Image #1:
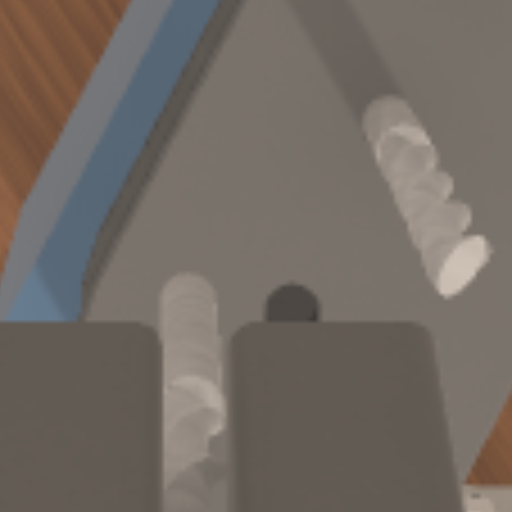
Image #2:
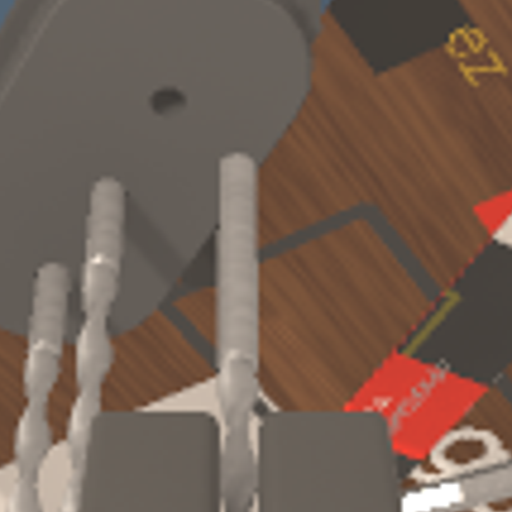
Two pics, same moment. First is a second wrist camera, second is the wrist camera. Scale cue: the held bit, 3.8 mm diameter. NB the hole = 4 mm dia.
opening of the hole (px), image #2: (168, 102)
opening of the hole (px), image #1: (292, 312)
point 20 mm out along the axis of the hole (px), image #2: (162, 231)
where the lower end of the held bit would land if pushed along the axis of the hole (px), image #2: (236, 120)
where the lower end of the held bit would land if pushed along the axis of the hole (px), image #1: (187, 276)
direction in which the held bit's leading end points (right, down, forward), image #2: [0.00, -0.56, 0.83]
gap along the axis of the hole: 7 mm
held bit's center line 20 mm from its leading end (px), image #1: (190, 375)
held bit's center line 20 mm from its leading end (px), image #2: (238, 304)
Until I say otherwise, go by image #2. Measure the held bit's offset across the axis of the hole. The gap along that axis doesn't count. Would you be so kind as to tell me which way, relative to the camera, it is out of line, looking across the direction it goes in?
Away from the camera
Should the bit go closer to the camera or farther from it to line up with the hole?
Closer
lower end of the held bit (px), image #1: (188, 299)
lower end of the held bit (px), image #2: (237, 165)
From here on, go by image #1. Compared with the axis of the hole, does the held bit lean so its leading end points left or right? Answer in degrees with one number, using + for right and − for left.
0
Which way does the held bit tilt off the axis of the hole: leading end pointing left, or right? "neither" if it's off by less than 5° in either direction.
neither
